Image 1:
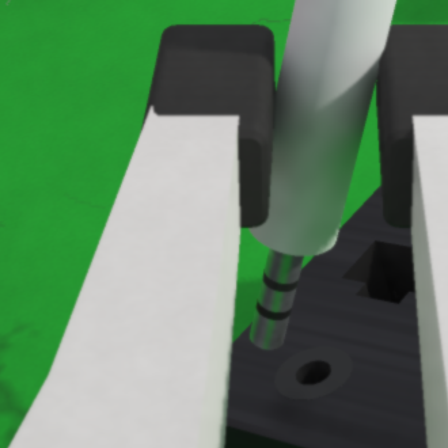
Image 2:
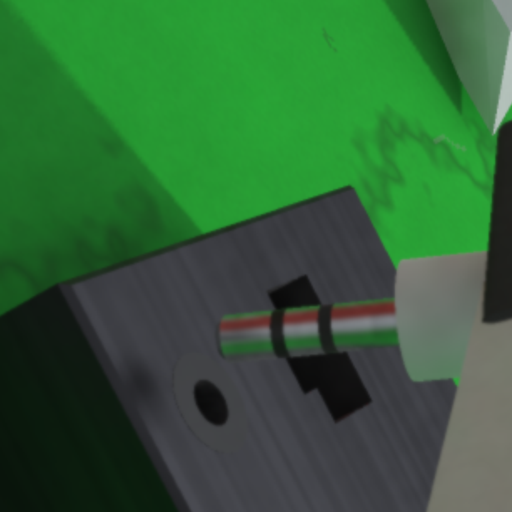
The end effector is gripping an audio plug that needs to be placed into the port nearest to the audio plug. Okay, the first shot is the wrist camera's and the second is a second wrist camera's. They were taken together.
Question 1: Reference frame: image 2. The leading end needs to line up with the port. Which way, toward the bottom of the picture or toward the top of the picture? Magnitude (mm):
3.8 mm down
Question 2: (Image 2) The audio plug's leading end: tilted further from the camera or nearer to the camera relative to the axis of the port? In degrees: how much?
14° nearer
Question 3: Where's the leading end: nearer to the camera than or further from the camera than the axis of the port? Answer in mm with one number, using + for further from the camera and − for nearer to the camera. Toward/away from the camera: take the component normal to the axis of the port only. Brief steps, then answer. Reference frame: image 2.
Image 2: leading end at x=220, y=339, port at x=210, y=402
Image 1: leading end at x=265, y=342, port at x=313, y=373
Let g be the gap along the axis, d the offset away from image 2's camera, and s the offset downward in image 2
s ≈ -3.8 mm
In image 2 it looks 2.7 mm out along the axis: 0.84 g + 0.55 d + 0.01 s = 2.7
In image 1 it looks -3.7 mm across the axis (right is positive): 0.69 d + 0.72 s = -3.7
Solving: g = 4.2 mm, d = -1.4 mm
Answer: -1.4
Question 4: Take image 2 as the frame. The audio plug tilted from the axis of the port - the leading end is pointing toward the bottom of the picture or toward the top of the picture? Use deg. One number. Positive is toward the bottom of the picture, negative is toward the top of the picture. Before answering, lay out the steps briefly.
Leading end at x=220, y=339
10 mm back along its center line: x=355, y=326
If it were straight, that would be at x=328, y=283
The difference has a component of 50.7 px toward the bottom of the picture
At about 14.04 px/mm, that's 50.7 / 14.04 = 3.6 mm
Its rear end leans asin(3.6 / 10) = 21° that way, so its leading end points toward the top of the picture
Answer: -21
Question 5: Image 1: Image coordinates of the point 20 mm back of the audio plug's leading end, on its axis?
x=304, y=177
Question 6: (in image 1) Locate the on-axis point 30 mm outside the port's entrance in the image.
x=237, y=122
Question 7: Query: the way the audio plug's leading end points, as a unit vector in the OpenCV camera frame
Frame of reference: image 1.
[-0.20, 0.88, 0.44]
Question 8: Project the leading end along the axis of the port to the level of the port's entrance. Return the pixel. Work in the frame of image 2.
x=176, y=363
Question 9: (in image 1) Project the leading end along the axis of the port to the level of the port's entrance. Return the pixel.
x=275, y=375
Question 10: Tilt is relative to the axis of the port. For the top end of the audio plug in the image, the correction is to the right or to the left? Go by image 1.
left
